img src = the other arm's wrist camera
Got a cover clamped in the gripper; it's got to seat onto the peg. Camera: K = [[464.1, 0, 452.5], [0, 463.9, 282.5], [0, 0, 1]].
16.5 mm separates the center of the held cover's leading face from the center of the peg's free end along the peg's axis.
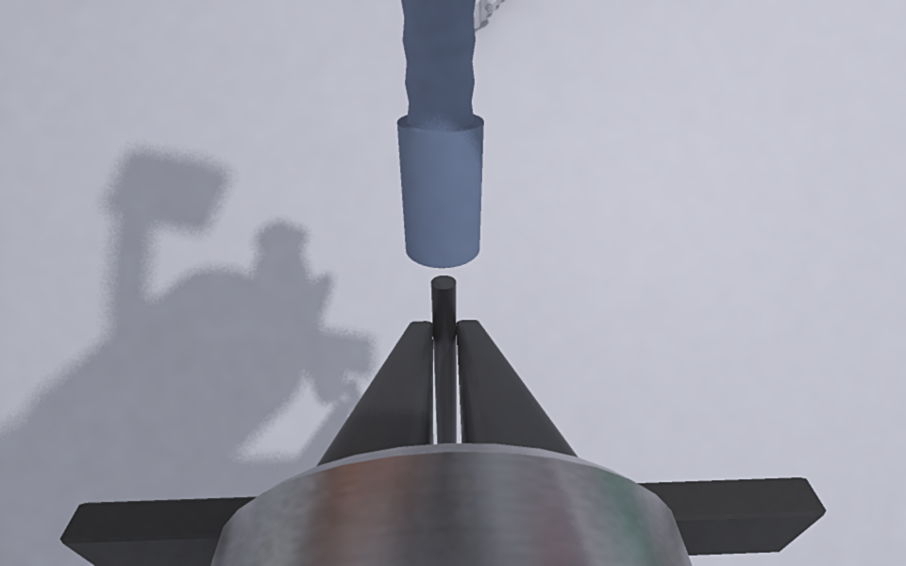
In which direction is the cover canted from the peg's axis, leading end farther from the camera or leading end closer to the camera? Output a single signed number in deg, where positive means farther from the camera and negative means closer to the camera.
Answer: 0

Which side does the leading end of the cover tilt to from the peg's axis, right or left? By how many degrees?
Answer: 0°

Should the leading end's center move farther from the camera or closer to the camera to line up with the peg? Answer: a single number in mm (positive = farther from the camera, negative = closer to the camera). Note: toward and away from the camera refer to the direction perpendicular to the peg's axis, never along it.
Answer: 14.7

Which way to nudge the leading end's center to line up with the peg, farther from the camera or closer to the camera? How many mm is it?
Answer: farther, 14.7 mm

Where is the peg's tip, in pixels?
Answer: [443, 282]

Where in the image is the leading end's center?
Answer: [442, 249]

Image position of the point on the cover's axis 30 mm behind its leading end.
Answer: [439, 62]

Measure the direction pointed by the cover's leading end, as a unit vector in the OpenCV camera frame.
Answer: [0.00, 0.83, 0.55]

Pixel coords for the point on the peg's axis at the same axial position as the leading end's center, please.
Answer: [442, 213]

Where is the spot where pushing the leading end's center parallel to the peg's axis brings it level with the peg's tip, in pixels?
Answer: [444, 323]

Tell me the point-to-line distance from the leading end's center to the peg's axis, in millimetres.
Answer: 14.7 mm
